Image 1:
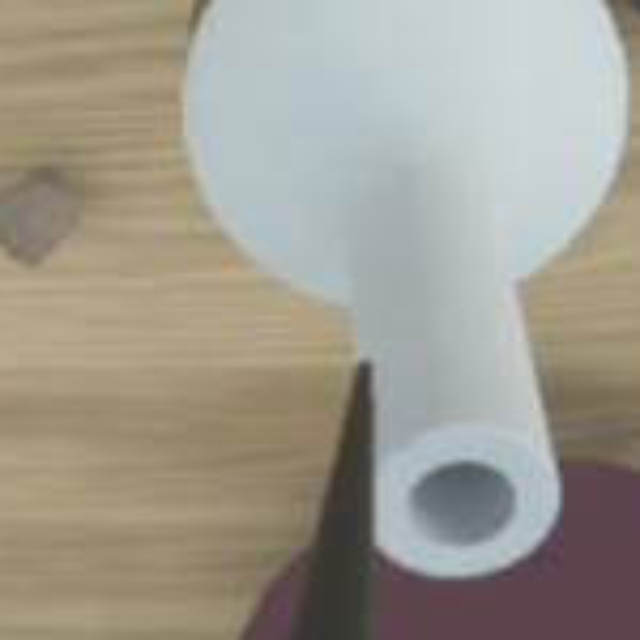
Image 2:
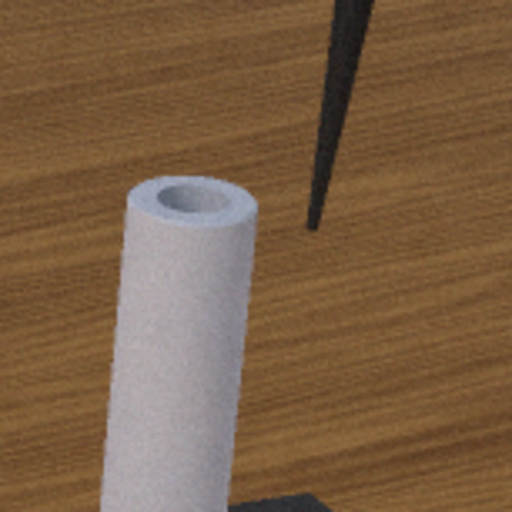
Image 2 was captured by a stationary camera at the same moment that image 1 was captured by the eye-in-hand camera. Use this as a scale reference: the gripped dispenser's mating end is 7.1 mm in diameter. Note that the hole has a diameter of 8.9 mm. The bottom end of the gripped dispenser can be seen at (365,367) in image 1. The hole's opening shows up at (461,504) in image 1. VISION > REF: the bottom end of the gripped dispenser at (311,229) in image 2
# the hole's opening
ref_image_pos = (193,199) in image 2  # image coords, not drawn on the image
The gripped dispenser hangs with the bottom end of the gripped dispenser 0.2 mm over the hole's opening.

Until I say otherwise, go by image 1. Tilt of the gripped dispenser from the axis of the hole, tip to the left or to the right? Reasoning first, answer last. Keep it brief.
Tip at (365,367)
30 mm back along its center line: (337,592)
If it were straight, that would be at (380,590)
The difference has a component of 43.0 px to the left
At about 15.73 px/mm, that's 43.0 / 15.73 = 2.7 mm
Its back end leans asin(2.7 / 30) = 5° that way, so its tip points to the right
=> right
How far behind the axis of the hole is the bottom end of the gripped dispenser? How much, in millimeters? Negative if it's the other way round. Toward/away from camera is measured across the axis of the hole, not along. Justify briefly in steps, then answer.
Image 1: tip at (365,367), hole at (461,504)
Image 2: tip at (311,229), hole at (193,199)
Let g be the gap along the axis, d the offset away from image 1's camera, and s the offset to the right in image 1
s ≈ -6.4 mm
In image 1 it looks -12.1 mm out along the axis: 0.57 g + 0.82 d + 0.03 s = -12.1
In image 2 it looks -2.4 mm out along the axis: 0.93 g + 0.28 d - 0.24 s = -2.4
Solving: g = 0.2 mm, d = -14.6 mm
=> -14.6
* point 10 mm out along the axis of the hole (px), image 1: (471,574)
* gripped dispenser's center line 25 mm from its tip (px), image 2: (349,27)
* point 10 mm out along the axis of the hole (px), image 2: (200,120)
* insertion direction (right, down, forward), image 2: [-0.05, 0.84, 0.55]
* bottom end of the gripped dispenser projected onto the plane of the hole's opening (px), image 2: (311,231)
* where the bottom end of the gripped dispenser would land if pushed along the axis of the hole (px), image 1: (365,366)
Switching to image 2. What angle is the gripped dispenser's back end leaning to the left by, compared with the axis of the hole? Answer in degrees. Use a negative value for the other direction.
-4
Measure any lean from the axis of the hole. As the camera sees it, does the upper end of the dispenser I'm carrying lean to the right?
Yes
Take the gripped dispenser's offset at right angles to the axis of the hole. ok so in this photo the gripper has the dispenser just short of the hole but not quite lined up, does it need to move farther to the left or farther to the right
farther to the left
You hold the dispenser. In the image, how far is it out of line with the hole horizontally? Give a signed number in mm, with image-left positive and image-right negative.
-14.4 mm
